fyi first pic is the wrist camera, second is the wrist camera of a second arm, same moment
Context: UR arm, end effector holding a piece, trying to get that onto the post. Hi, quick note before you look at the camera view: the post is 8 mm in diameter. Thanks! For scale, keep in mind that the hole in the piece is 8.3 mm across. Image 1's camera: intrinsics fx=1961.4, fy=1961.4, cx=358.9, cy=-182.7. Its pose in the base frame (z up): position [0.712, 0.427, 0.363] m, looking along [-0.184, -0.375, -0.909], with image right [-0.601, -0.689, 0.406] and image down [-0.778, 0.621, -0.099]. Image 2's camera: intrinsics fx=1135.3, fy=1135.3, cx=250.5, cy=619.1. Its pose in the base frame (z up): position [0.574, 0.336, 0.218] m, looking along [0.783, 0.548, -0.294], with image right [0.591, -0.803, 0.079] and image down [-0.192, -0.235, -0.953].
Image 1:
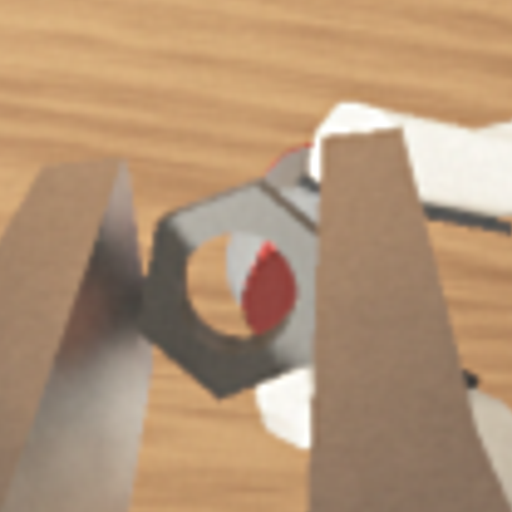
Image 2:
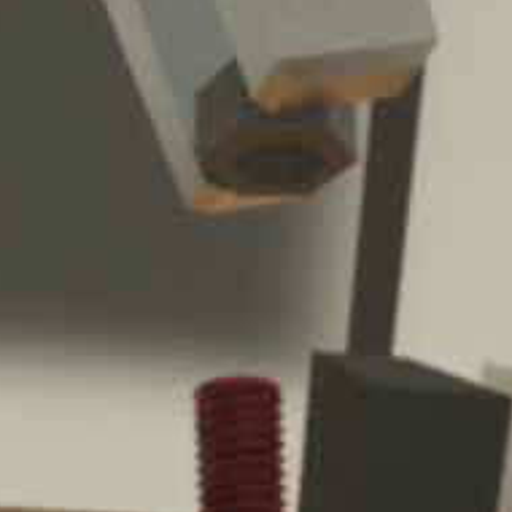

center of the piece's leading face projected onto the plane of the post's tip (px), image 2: (290, 398)
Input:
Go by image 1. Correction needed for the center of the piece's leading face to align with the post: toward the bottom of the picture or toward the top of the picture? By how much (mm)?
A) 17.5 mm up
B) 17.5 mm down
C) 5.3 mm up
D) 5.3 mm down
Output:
D
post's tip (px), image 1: (287, 302)
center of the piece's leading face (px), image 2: (278, 164)
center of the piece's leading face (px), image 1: (243, 278)
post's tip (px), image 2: (237, 388)
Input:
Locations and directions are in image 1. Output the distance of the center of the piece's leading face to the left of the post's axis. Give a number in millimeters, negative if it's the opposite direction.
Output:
2.1
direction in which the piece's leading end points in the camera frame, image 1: [0.00, 0.08, 1.00]
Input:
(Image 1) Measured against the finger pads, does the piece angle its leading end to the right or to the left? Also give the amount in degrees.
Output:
1 degree left
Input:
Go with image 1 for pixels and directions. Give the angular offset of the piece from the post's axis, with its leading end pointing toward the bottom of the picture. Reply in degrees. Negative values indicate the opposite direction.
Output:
0
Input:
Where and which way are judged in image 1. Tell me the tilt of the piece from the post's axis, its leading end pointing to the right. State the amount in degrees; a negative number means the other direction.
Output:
-1
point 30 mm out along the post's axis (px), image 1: (265, 375)
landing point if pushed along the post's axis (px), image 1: (262, 238)
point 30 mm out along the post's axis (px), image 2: (222, 63)
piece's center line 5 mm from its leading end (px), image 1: (239, 289)
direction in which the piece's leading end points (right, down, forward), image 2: [0.04, 0.99, -0.11]
